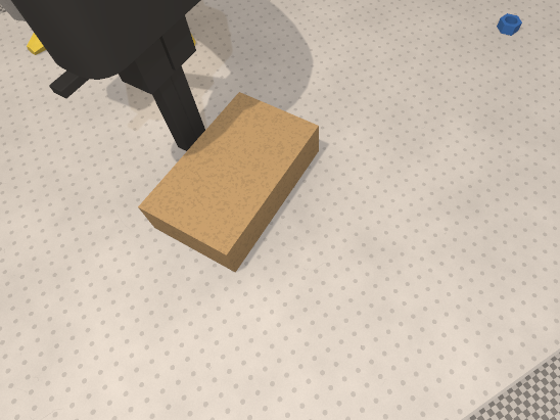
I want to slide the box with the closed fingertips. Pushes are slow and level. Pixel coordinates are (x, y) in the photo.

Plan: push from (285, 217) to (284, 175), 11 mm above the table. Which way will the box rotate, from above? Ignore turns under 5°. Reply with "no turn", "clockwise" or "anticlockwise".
anticlockwise
